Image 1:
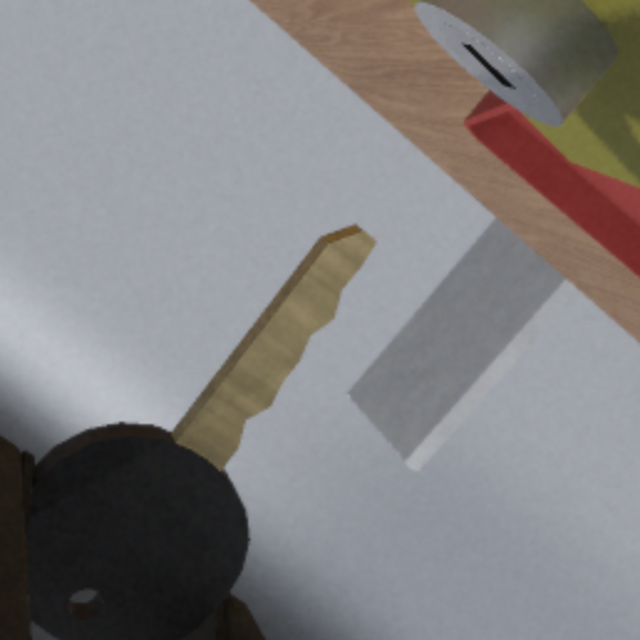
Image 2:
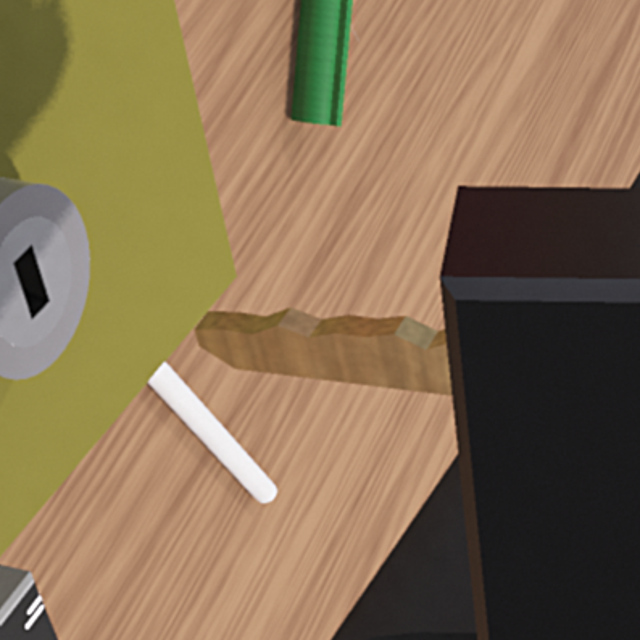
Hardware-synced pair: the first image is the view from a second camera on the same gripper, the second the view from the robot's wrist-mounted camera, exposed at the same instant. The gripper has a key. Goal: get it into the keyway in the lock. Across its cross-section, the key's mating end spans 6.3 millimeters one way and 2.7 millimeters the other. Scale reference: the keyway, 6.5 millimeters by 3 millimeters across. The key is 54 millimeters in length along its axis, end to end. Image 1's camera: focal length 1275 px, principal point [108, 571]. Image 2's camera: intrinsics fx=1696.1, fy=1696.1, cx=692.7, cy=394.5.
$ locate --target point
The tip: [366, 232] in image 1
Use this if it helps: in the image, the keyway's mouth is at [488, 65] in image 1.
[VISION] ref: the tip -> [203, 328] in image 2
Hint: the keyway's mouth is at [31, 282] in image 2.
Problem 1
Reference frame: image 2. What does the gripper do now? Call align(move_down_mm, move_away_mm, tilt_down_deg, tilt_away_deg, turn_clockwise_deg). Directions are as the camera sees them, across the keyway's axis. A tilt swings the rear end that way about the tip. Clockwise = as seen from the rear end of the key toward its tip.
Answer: align(-1.3, 1.8, 3, 0, 0)
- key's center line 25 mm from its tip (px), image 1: [214, 428]
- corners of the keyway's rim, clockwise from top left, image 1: [459, 41], [472, 45], [516, 89], [502, 85]
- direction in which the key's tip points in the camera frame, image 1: [0.58, -0.75, -0.32]
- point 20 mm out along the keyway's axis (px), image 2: [224, 317]
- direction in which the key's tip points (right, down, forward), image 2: [-0.97, -0.12, 0.22]
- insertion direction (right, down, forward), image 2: [-0.96, -0.17, 0.22]
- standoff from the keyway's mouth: 19.1 mm
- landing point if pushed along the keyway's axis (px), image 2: [17, 294]
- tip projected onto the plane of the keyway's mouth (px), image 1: [499, 69]
